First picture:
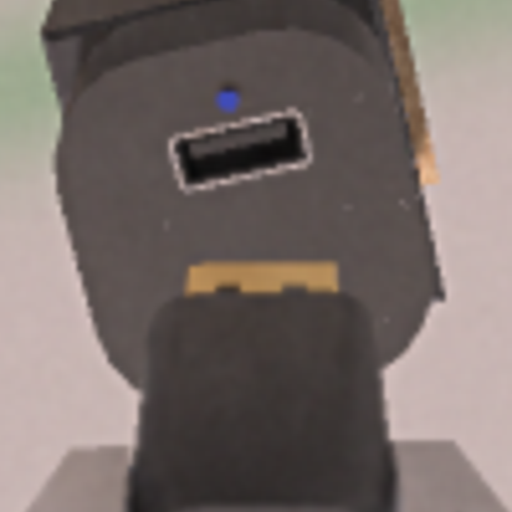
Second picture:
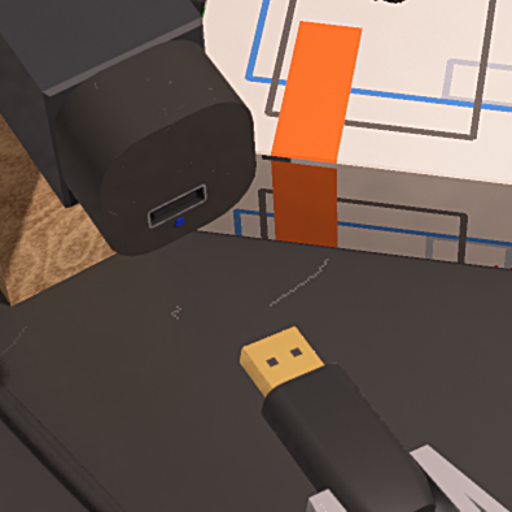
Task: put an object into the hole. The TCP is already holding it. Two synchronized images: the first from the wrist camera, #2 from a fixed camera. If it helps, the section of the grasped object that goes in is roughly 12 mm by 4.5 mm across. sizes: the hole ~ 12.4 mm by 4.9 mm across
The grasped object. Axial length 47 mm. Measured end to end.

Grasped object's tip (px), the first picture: [261, 288]
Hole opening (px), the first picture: [240, 150]
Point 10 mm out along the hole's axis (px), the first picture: [239, 180]
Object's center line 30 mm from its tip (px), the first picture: [262, 446]
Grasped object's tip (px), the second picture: [267, 343]
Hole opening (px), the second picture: [177, 206]
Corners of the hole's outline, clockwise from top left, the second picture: [149, 212], [203, 185], [205, 199], [151, 227]
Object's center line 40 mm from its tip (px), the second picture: [383, 498]
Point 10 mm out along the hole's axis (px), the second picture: [202, 241]
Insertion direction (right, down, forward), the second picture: [-0.56, -0.67, 0.48]
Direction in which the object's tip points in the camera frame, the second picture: [-0.56, -0.65, 0.51]
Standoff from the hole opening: 38 mm
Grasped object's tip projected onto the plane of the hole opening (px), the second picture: [168, 206]
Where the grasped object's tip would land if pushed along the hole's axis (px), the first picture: [262, 158]
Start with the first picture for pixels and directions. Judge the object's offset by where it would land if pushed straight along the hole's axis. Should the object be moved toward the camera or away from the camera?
toward the camera
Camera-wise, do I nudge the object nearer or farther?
nearer
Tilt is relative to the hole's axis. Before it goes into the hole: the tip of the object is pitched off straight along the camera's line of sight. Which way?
Toward the lens
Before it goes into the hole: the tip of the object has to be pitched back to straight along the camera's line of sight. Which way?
Away from the lens
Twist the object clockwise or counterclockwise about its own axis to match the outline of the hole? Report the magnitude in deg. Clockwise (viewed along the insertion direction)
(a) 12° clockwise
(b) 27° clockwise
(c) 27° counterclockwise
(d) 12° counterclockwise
d
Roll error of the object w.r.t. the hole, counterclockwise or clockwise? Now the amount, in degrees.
Clockwise, 12°
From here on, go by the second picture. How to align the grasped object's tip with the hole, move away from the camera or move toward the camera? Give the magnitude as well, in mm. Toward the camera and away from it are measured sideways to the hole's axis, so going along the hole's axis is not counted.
Away, 2 mm
